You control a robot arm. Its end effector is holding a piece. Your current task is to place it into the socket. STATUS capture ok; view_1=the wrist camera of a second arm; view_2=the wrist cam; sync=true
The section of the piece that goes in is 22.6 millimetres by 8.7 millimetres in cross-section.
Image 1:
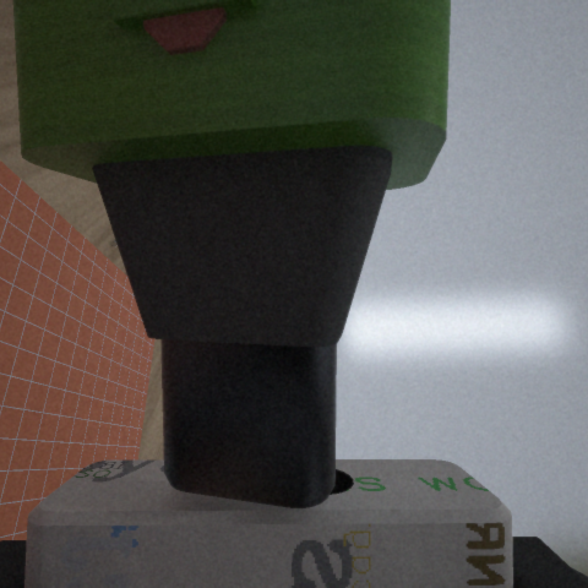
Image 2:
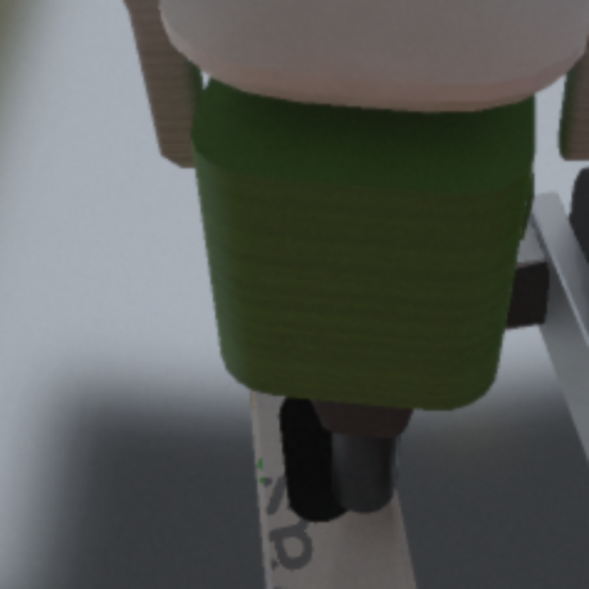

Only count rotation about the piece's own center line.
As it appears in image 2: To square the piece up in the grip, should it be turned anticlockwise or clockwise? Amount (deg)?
Anticlockwise, 6°
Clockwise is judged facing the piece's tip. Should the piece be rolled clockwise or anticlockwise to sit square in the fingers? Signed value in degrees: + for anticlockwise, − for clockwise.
-6
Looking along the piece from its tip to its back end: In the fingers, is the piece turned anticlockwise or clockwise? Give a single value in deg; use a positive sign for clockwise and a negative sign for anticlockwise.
-6
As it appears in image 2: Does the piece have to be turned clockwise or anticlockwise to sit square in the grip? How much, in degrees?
Anticlockwise, 6°
